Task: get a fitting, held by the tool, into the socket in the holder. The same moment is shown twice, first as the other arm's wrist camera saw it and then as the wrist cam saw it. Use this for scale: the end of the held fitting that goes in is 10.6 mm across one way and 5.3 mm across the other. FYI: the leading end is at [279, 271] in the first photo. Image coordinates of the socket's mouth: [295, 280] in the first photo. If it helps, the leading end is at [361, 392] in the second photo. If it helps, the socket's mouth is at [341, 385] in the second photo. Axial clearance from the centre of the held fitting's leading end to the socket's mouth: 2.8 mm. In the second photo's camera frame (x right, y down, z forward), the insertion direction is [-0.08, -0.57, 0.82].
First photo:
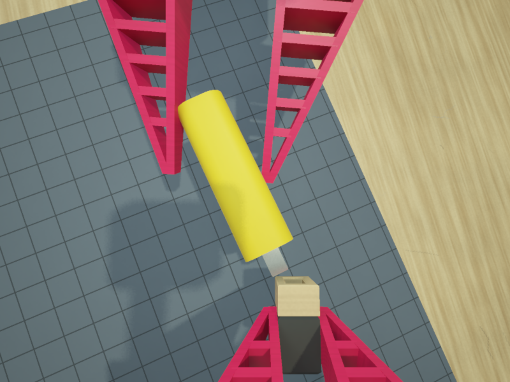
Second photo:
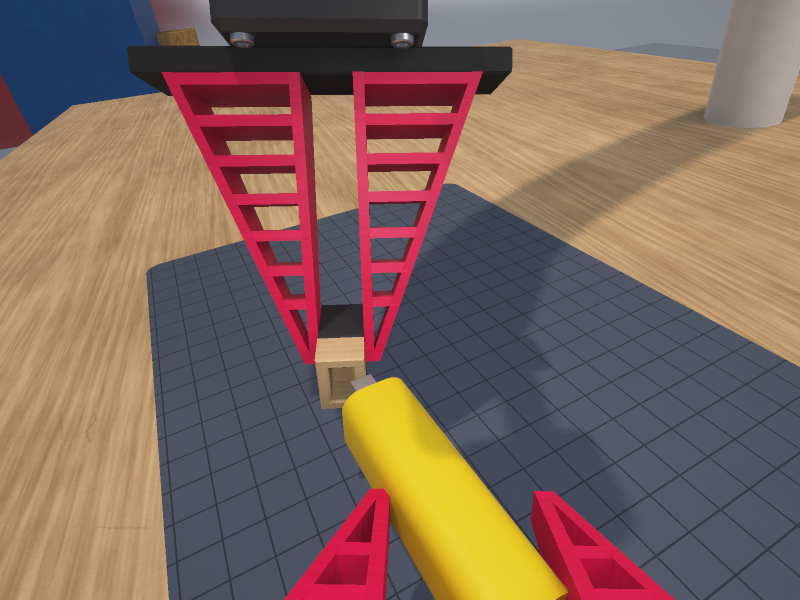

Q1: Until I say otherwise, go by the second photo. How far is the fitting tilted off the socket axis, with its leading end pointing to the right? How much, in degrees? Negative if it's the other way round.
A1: -26
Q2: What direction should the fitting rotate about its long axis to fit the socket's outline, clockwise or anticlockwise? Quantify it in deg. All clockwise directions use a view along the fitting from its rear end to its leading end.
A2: 0°
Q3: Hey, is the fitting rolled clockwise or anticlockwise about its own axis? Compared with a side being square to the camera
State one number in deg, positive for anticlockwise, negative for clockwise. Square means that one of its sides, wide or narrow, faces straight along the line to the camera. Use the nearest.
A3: -20
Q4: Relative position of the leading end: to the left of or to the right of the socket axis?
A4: Right
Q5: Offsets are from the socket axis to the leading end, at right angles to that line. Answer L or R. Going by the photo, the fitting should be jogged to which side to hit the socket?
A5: L
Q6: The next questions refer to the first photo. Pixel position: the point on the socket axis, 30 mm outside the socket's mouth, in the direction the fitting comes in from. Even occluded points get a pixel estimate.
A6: [293, 185]
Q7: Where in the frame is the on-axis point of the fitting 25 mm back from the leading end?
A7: [245, 200]
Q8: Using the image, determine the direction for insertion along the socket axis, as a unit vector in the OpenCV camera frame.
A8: [0.00, 0.99, -0.14]
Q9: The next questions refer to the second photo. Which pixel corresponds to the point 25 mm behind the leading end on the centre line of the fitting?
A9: [413, 470]
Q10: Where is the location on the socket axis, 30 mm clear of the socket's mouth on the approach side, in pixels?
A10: [336, 495]
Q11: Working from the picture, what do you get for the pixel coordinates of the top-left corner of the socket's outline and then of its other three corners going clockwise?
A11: [327, 369], [352, 368], [354, 400], [331, 401]
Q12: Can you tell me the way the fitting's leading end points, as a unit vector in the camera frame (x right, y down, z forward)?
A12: [-0.50, -0.50, 0.70]
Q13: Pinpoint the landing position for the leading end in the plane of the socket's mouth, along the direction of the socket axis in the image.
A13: [361, 384]
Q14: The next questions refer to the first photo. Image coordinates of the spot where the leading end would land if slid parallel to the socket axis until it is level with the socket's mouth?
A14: [279, 280]
